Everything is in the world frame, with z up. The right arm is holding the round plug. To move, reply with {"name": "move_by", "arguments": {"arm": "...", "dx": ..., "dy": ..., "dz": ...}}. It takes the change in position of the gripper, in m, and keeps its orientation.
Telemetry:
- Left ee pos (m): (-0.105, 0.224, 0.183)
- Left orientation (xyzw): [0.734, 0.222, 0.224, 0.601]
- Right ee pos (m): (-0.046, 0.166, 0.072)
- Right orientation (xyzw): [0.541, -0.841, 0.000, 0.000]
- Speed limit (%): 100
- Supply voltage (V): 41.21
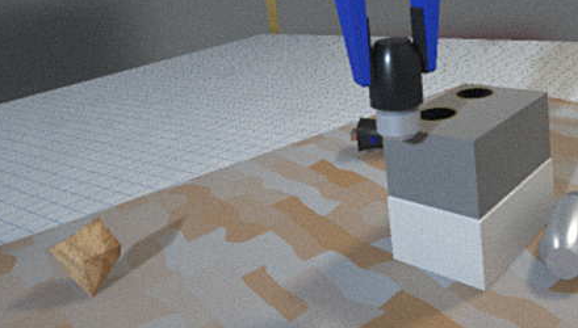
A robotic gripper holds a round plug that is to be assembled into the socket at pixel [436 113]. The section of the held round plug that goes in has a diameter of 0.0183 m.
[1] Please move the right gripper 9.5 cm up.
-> {"name": "move_by", "arguments": {"arm": "right", "dx": 0.000, "dy": 0.000, "dz": 0.095}}

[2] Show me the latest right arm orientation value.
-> [0.541, -0.841, 0.000, 0.000]
